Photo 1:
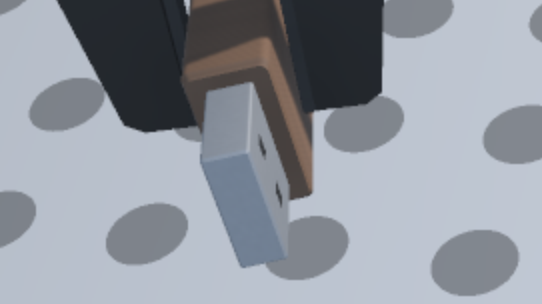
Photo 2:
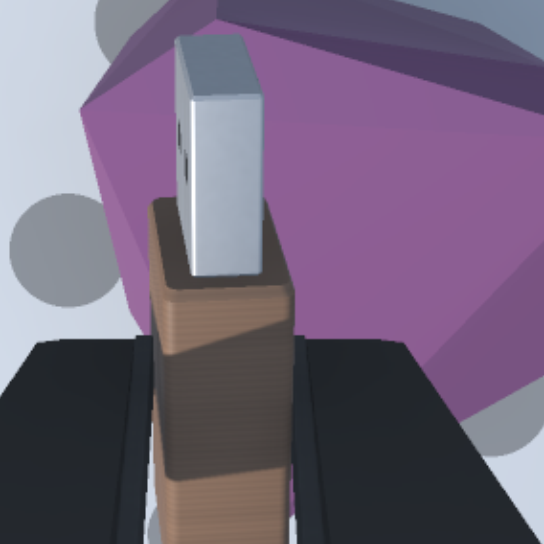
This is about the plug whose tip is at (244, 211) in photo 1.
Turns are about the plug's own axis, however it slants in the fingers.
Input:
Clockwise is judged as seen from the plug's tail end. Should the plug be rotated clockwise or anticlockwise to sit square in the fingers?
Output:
Anticlockwise

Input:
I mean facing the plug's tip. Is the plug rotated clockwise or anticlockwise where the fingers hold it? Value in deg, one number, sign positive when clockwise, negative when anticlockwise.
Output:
-6
